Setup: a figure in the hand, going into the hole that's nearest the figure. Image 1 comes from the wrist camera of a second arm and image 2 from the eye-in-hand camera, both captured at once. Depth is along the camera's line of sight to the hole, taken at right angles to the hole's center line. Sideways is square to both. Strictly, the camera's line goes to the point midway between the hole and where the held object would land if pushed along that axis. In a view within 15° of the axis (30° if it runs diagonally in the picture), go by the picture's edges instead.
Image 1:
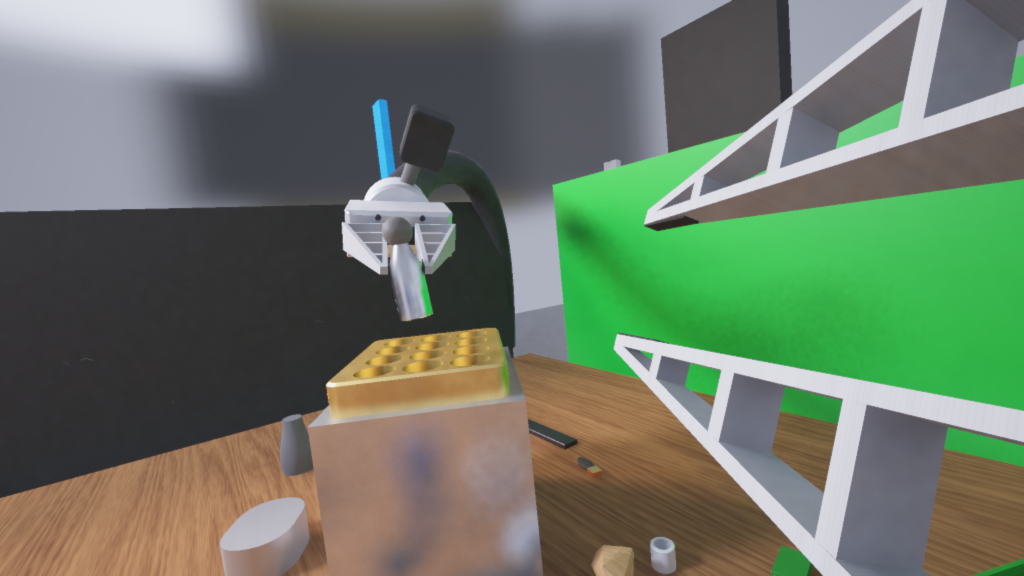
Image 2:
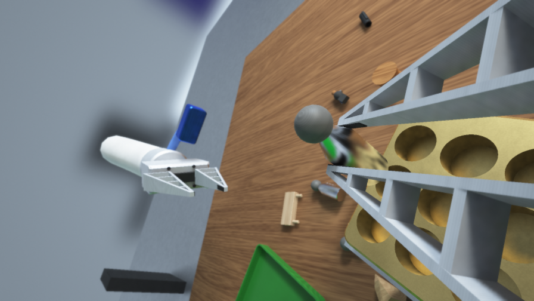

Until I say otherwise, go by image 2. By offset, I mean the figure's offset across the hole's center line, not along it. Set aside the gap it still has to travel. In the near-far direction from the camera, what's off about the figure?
It's too near the camera.
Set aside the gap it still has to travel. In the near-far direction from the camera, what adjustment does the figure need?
Move it farther from the camera.
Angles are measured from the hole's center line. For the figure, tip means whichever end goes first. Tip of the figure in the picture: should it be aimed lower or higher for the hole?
higher
